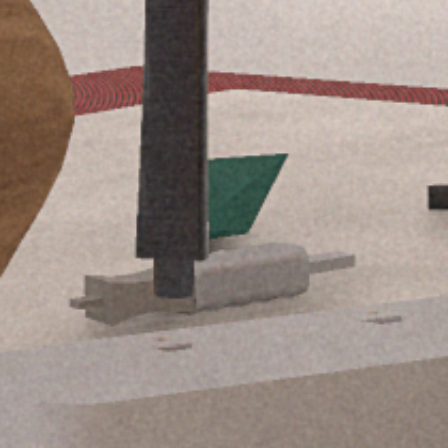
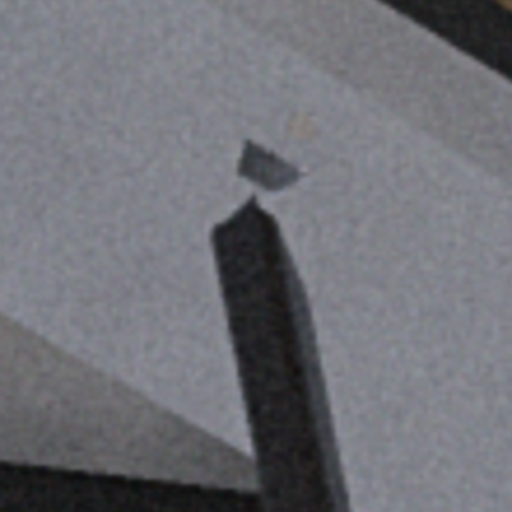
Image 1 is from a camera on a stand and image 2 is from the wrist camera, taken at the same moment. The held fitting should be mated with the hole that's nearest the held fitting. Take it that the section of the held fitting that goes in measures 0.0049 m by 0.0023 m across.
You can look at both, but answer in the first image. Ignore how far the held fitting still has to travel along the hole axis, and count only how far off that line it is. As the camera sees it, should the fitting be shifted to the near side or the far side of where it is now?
the far side
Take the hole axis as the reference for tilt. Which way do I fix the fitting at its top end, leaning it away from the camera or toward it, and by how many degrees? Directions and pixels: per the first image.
Toward the camera, 2°
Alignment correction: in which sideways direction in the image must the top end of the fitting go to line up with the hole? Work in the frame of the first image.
Left
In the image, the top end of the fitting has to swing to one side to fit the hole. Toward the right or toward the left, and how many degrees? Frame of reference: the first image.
Toward the left, 3°
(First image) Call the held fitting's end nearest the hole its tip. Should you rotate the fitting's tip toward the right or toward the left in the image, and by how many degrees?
Toward the right, 3°
